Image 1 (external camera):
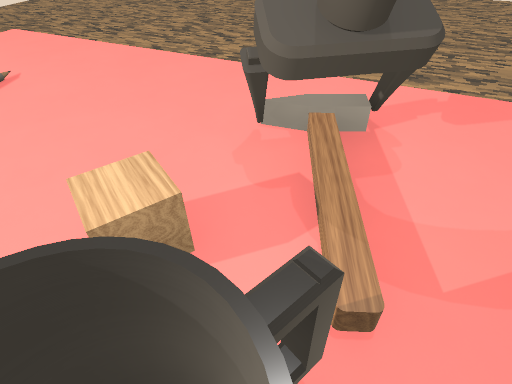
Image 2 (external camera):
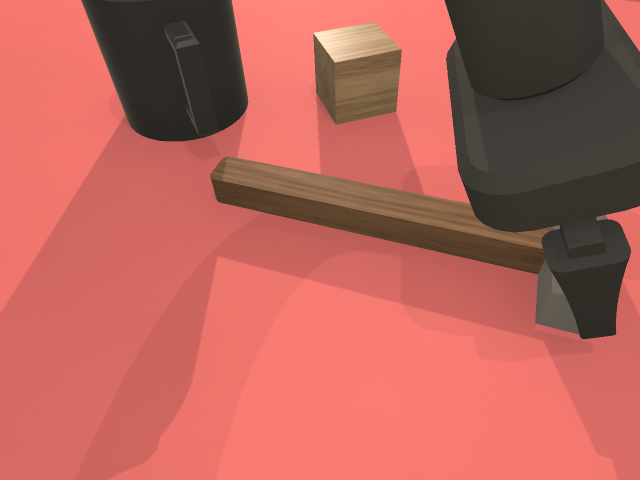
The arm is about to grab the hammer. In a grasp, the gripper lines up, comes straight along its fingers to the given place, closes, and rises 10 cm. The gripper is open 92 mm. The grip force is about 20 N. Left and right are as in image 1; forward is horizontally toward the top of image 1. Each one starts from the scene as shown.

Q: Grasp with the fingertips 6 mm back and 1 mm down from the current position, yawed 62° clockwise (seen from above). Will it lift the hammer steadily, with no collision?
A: No.

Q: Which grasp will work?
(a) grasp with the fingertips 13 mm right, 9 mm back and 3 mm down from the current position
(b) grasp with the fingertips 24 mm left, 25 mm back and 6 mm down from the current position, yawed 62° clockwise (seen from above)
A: (a)

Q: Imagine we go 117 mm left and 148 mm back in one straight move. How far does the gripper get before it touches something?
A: About 7 mm

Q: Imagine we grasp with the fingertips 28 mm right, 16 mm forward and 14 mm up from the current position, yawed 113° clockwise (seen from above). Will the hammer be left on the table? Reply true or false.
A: true

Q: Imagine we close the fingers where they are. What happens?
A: It's held firmly, and lifts cleanly.

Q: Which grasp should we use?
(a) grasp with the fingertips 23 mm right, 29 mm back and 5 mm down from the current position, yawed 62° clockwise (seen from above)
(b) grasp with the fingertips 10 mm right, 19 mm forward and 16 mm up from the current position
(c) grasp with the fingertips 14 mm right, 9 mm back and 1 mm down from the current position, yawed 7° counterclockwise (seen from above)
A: (c)
